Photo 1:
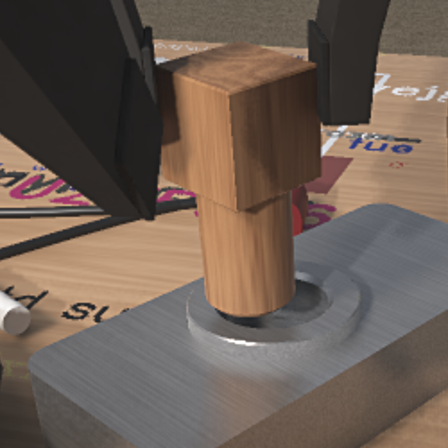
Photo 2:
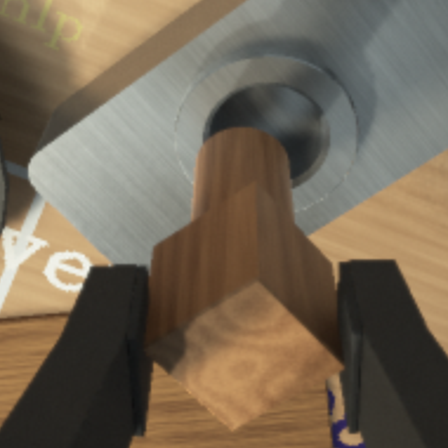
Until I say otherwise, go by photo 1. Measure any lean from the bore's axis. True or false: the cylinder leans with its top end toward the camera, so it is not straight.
True
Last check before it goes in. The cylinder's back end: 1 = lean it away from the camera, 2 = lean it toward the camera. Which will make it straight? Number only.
1
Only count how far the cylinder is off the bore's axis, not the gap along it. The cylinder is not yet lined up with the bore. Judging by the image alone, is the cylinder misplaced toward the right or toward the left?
Toward the left
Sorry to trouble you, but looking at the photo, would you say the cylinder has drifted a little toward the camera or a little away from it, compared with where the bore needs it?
toward
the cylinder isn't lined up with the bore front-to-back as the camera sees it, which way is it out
forward, toward the camera
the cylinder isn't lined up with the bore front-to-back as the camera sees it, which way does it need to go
back, away from the camera
